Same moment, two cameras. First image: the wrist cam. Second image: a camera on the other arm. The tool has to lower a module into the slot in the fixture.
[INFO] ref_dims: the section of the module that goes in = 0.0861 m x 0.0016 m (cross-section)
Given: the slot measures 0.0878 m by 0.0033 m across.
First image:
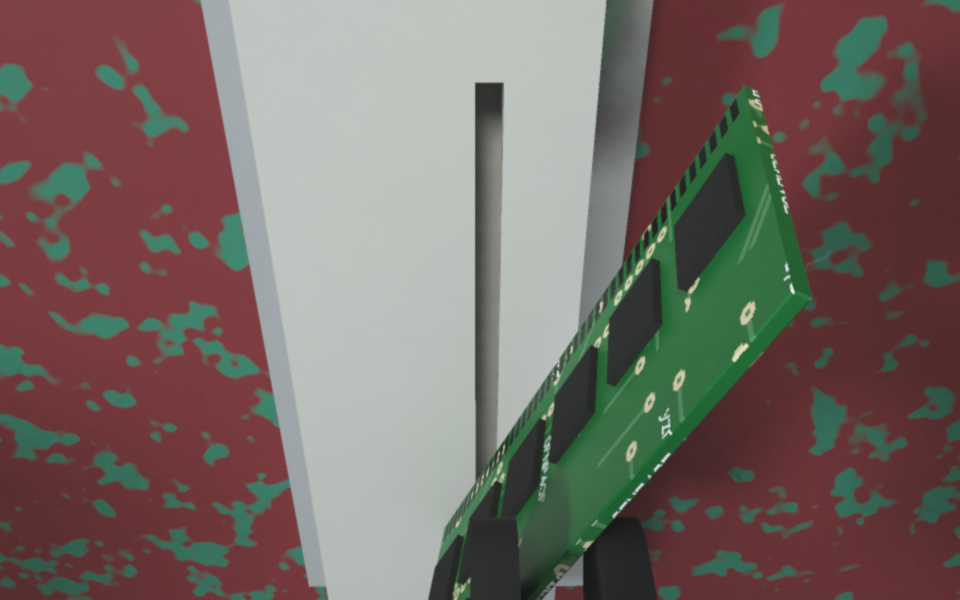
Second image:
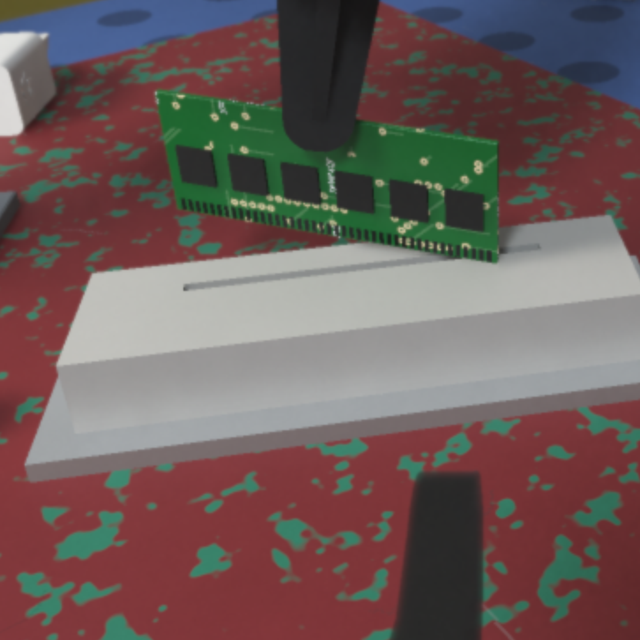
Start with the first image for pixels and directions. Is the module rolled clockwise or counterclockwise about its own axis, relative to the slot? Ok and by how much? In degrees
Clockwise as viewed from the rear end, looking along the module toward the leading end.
clockwise, 23°
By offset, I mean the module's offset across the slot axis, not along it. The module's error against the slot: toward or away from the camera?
Toward
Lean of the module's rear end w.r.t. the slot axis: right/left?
left
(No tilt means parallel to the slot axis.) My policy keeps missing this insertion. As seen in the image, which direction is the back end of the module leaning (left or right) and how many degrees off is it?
Left, 9 degrees
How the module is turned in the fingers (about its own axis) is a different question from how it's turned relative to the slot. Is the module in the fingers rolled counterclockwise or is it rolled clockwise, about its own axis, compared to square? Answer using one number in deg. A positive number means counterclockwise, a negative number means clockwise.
-23
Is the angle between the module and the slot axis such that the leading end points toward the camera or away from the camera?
toward
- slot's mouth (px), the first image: [486, 378]
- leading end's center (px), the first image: [565, 358]
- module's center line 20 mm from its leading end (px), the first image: [554, 473]
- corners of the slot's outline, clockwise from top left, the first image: [474, 86], [504, 86], [494, 569], [475, 569]
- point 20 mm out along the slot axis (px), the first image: [488, 484]
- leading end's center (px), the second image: [334, 234]
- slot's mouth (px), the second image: [365, 266]
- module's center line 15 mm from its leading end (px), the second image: [329, 186]
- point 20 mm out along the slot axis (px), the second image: [356, 195]
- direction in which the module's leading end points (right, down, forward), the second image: [-0.03, 0.82, 0.57]
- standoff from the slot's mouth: 4.4 mm
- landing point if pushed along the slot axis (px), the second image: [336, 249]
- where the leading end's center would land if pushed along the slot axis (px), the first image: [562, 338]
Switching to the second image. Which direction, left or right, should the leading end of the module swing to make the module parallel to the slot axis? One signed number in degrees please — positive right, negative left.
2
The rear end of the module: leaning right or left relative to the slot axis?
right
